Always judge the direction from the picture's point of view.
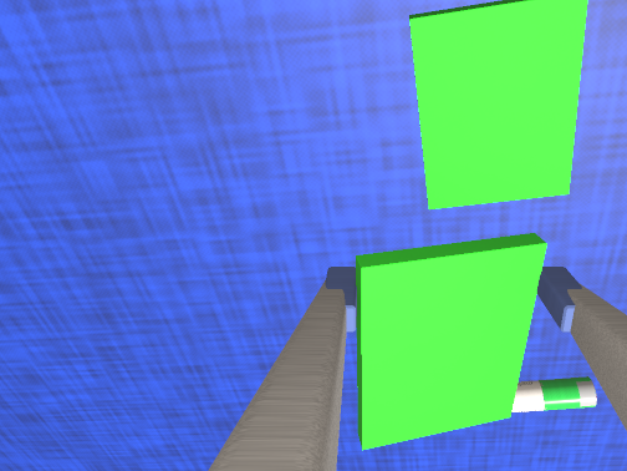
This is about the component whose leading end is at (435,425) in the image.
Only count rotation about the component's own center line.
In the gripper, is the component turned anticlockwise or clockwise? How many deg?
14 degrees anticlockwise
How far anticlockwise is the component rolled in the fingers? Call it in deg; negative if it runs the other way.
+14
